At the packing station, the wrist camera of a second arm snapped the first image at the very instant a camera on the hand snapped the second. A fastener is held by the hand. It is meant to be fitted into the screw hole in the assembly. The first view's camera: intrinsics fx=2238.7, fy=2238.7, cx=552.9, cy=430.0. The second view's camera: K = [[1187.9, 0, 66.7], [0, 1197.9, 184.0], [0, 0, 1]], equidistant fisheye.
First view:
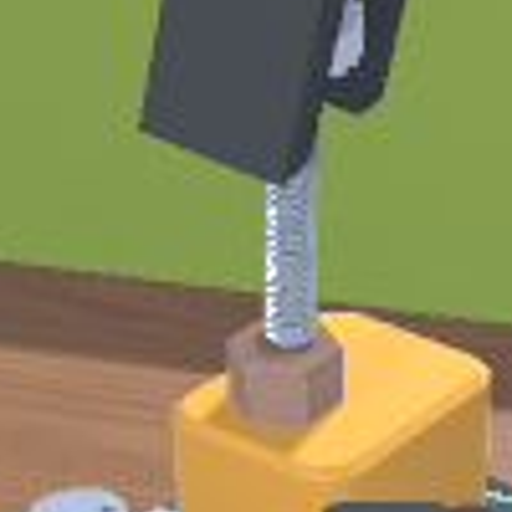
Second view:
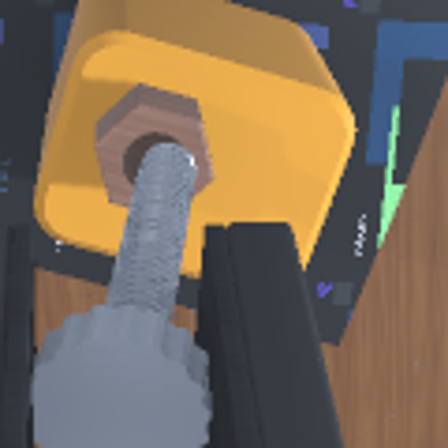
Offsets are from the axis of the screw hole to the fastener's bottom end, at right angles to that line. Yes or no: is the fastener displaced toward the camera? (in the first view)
No
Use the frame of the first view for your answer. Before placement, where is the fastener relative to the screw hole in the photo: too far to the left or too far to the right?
It's too far to the right.
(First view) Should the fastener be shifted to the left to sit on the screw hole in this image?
Yes
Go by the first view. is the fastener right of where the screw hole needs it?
yes
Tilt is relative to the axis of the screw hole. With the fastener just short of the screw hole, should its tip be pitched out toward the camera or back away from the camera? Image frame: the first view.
Out toward the camera
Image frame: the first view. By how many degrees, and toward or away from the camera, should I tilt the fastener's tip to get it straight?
9 degrees, toward the camera.
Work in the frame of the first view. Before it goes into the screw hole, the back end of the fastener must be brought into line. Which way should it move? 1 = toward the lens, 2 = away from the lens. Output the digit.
2
